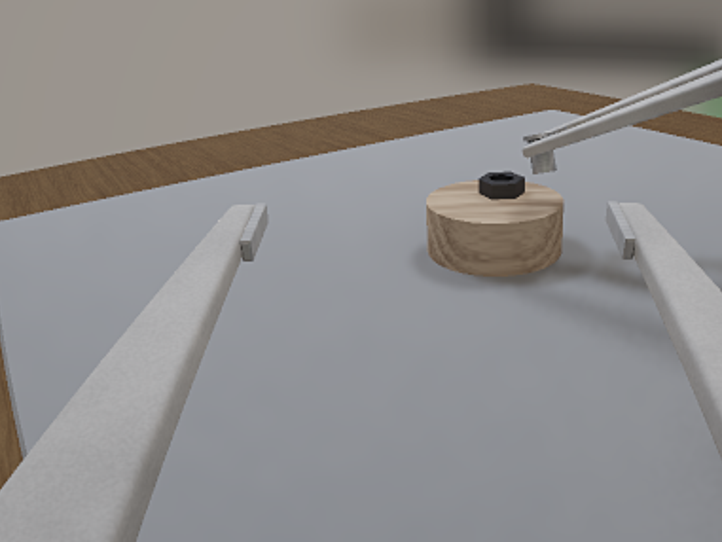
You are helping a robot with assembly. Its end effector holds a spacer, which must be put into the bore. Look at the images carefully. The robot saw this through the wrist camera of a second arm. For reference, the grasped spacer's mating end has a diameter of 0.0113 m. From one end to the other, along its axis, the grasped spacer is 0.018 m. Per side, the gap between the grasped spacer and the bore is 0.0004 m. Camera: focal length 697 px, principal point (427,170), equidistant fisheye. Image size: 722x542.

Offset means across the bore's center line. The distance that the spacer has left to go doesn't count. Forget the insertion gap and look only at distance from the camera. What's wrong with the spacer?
Too close to the camera.
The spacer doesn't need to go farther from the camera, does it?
Yes, it does.
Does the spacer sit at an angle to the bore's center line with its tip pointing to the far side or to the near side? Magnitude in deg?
near side, 16°
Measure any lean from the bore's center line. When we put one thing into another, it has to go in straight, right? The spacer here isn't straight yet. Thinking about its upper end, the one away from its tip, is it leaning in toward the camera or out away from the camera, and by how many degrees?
Out away from the camera, 16 degrees.
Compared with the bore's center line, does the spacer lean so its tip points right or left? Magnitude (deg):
right, 10°
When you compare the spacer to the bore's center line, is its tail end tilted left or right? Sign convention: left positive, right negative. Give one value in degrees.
10
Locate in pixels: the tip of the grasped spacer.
(544,172)
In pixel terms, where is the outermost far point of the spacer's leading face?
(545,172)
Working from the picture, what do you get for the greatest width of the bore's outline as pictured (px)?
24 px
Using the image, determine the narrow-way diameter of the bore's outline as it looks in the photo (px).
7 px
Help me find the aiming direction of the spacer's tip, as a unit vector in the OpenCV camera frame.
[0.16, 0.99, -0.01]
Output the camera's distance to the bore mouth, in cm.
34.2 cm
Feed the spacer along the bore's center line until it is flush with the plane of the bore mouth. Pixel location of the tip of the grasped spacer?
(544,187)
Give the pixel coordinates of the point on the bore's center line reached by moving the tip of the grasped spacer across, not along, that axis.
(501,163)
